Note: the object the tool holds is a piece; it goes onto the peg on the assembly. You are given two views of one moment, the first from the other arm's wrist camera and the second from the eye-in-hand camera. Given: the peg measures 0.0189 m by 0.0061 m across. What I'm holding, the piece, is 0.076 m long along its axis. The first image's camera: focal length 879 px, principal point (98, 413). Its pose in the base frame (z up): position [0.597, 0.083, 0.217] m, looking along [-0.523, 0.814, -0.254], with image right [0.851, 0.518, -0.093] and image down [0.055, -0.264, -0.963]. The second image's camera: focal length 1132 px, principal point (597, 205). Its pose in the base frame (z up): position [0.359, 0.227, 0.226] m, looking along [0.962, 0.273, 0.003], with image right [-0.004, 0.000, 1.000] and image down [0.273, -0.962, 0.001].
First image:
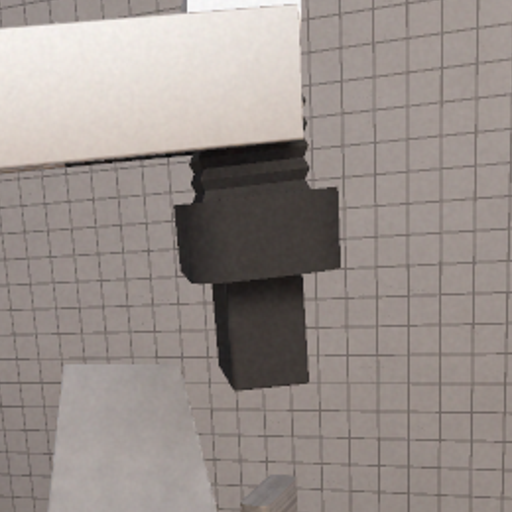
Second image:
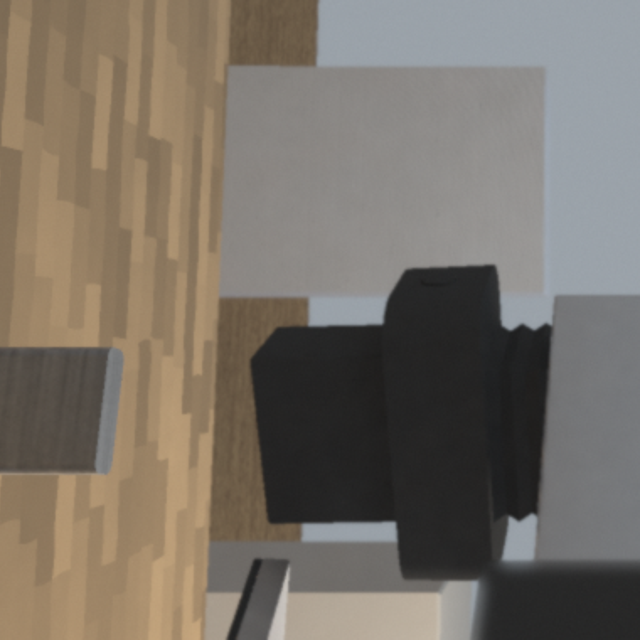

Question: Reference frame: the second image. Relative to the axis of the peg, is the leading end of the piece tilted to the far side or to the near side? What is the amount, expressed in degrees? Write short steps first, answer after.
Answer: If it were straight, the piece would be seen about 74° from end-on
It's seen about 73° from end-on
Its rear end leans 74 - 73 = 1° to the near side, so its leading end points to the far side
Final answer: Far side, 1°
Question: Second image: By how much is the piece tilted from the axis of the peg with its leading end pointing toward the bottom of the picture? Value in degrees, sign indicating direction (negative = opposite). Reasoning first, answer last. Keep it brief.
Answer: Leading end at (272, 423)
30 mm back along its center line: (469, 420)
If it were straight, that would be at (469, 423)
The difference has a component of 3.9 px toward the top of the picture
At about 6.71 px/mm, that's 3.9 / 6.71 = 0.6 mm
Its rear end leans asin(0.6 / 30) = 1° that way, so its leading end points toward the bottom of the picture
Final answer: 1
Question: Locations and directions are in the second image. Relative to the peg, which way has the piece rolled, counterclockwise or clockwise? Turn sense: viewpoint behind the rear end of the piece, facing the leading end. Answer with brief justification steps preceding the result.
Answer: Across its leading end, its midline runs from (263, 340) to (281, 503)
Matched to the peg, that would run from (277, 336) to (266, 515)
So it's rolled about 30° counterclockwise
Final answer: Counterclockwise
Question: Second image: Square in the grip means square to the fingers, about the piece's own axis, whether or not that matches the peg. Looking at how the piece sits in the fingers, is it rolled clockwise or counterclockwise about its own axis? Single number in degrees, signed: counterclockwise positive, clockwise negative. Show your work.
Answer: Across its leading end, its midline runs from (263, 340) to (281, 503)
Square in the fingers, that would run from (259, 346) to (284, 496)
So it's rolled about 9° clockwise
Final answer: -9
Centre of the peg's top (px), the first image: (269, 489)
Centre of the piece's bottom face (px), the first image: (260, 374)
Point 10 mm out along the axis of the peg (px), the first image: (267, 443)
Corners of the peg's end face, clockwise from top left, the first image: (237, 503), (271, 473), (298, 476), (266, 507)
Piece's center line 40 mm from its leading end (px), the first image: (245, 164)
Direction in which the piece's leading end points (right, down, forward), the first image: [0.11, 0.97, 0.22]
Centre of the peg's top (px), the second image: (109, 410)
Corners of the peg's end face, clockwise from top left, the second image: (109, 345), (124, 351), (110, 475), (93, 473)
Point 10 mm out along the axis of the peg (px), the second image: (175, 410)
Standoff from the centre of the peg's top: 24.8 mm
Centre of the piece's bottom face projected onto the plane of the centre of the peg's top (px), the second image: (108, 423)
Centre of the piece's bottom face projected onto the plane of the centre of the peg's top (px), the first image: (266, 492)
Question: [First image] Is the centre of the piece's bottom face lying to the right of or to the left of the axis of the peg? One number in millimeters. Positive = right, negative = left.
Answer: -0.6
